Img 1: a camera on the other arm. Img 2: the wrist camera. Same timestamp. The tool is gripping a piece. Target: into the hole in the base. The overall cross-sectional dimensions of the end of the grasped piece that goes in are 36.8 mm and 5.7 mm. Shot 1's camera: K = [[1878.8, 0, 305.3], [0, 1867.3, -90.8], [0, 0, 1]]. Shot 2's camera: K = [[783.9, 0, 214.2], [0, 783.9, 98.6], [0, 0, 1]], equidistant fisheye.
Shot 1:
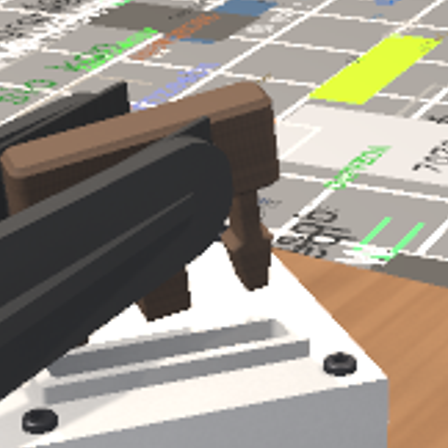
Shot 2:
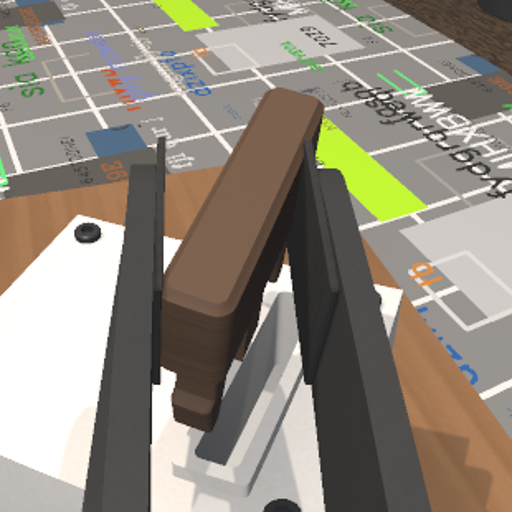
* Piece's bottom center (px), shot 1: (164, 308)
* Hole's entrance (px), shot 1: (168, 347)
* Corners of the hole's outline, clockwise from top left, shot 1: (41, 359), (276, 317), (291, 335), (52, 378)
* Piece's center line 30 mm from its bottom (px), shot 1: (139, 141)
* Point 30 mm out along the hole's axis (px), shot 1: (163, 162)
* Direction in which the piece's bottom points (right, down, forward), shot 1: [0.09, 0.91, 0.39]
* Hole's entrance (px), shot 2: (261, 370)
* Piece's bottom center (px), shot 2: (232, 339)
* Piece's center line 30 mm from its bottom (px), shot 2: (251, 198)
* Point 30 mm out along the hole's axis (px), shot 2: (266, 209)
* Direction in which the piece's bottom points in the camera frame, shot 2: [-0.06, 0.79, 0.60]
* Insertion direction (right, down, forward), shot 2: [0.01, 0.89, 0.45]
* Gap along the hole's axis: 4 mm
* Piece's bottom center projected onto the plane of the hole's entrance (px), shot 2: (232, 357)
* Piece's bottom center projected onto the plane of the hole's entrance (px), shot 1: (164, 332)

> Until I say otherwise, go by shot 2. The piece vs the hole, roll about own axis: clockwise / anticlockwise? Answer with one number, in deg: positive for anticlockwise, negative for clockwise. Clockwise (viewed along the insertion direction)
2

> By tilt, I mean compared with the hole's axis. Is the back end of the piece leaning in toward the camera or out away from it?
toward

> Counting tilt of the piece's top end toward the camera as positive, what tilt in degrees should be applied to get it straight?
-10°

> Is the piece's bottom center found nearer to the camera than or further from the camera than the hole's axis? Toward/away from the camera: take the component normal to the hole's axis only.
Further

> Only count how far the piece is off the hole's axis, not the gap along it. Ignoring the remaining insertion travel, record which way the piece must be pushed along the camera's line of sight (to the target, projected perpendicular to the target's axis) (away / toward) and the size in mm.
Toward, 3 mm

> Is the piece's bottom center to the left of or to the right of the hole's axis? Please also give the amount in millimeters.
Left, 4 mm

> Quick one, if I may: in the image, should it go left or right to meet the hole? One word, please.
right

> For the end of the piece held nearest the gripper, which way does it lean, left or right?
right

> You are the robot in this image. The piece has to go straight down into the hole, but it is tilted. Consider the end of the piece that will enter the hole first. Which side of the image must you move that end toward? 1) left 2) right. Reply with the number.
2

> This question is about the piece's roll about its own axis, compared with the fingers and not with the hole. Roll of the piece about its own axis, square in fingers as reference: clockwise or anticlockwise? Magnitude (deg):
Clockwise, 23 degrees
